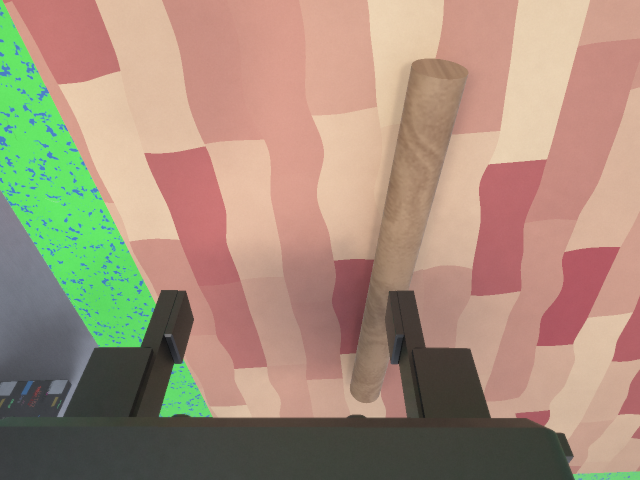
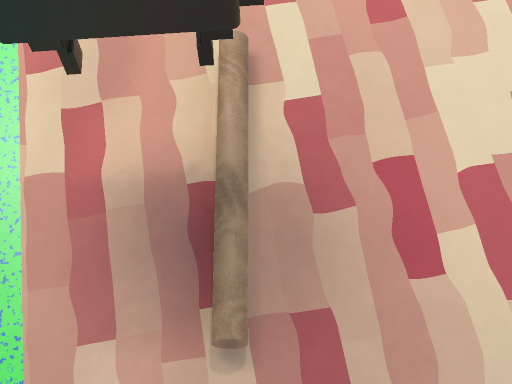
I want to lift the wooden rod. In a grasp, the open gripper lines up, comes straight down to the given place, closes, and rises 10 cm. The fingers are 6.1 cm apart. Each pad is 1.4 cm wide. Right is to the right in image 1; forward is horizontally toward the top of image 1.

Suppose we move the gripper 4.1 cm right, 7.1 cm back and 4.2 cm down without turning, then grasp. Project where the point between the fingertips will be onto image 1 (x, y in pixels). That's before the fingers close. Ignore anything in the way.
(384, 337)

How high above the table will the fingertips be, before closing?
2.2 cm

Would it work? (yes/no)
no
